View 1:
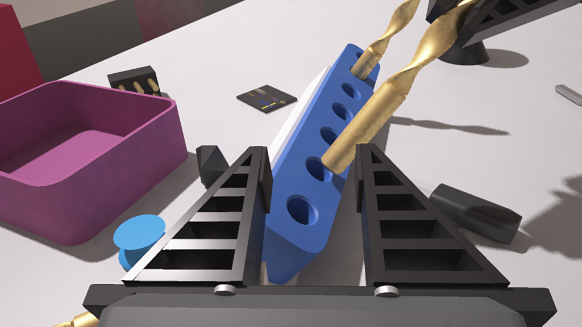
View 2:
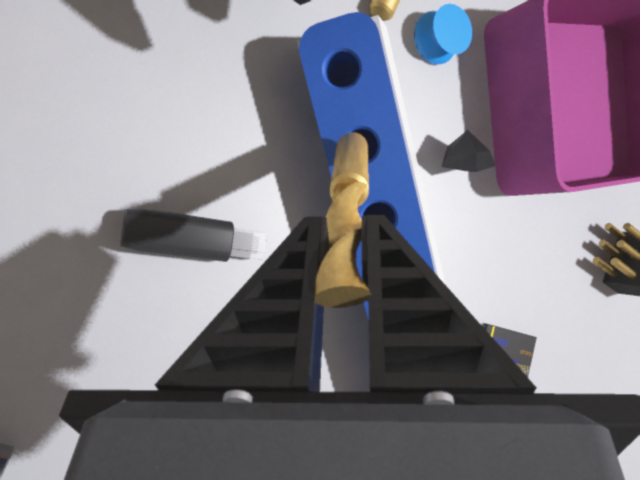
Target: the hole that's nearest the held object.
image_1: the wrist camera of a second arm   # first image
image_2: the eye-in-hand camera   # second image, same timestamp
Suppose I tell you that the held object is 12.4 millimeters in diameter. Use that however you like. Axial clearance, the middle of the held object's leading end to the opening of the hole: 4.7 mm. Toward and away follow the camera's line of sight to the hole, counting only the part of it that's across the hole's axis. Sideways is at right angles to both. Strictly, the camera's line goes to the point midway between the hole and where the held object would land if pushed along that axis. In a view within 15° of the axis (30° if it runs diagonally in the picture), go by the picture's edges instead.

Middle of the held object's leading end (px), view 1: (329, 167)
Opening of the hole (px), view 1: (319, 169)
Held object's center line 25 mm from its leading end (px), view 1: (362, 128)
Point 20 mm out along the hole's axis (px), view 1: (342, 142)
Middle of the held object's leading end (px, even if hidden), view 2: (352, 146)
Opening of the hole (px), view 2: (360, 145)
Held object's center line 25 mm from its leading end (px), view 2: (350, 167)
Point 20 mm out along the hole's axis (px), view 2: (359, 145)
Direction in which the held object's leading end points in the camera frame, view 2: [0.07, -0.47, 0.88]
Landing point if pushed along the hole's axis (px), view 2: (352, 146)
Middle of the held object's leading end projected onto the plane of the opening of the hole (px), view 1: (324, 173)
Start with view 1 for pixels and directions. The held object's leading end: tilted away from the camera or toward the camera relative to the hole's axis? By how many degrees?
Toward, 17 degrees
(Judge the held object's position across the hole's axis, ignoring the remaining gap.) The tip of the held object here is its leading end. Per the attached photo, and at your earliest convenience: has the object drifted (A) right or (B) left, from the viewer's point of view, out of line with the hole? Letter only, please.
A
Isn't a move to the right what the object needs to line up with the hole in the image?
No
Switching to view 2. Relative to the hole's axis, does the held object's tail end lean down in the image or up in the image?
Down
